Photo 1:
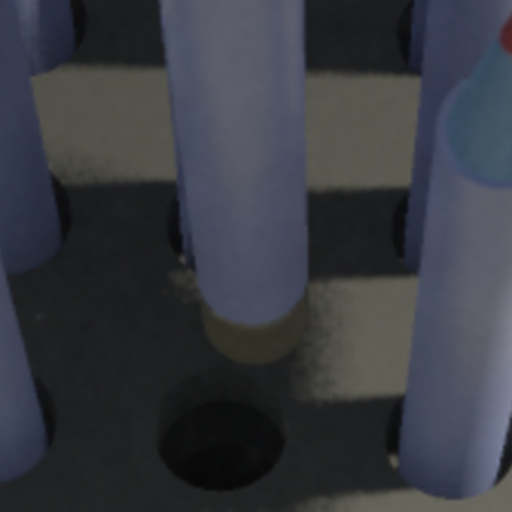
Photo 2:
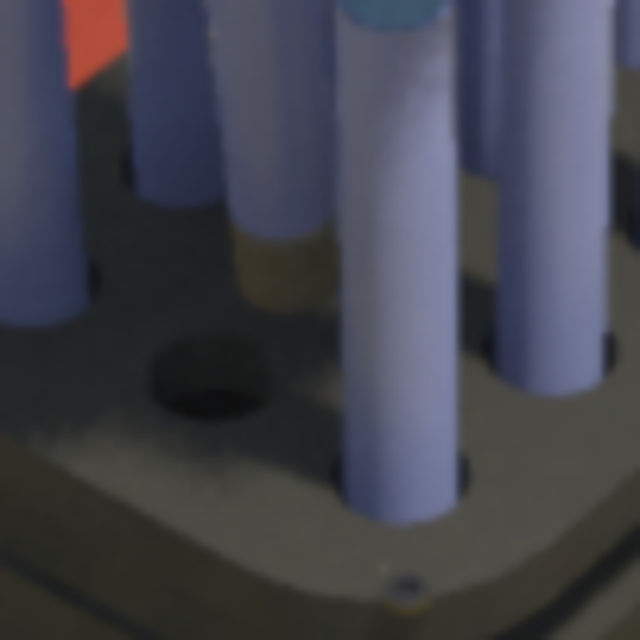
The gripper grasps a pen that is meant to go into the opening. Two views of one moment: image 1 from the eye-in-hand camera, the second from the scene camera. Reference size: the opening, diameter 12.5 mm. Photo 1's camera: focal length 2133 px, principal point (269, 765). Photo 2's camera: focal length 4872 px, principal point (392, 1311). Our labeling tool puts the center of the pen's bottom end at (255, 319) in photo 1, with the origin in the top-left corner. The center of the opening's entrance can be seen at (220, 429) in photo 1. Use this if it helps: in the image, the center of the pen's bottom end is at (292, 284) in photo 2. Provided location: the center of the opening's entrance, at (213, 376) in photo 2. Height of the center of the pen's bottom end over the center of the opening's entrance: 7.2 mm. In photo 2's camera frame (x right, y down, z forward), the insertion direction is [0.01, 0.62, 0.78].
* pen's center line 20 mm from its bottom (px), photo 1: (248, 215)
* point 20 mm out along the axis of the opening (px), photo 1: (213, 327)
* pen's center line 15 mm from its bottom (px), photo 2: (279, 153)
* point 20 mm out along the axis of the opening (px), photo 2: (204, 199)
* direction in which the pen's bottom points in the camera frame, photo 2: [0.06, 0.59, 0.80]
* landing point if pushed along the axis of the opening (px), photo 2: (294, 346)
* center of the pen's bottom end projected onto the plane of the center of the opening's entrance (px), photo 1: (257, 355)
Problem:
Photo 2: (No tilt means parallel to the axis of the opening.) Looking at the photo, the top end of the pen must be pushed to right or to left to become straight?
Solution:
right
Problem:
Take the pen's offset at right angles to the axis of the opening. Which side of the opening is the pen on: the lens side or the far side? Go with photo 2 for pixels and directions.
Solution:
the far side
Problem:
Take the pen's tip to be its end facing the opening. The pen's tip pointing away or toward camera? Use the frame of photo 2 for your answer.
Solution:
away
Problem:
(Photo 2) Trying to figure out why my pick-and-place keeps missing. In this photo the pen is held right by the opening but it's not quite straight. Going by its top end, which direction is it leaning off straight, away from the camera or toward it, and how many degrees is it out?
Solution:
Toward the camera, 2°
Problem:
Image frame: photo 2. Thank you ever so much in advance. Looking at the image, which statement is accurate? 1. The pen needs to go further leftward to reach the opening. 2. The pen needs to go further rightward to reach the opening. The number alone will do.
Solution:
1
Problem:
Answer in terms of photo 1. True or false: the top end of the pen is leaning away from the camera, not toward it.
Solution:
False
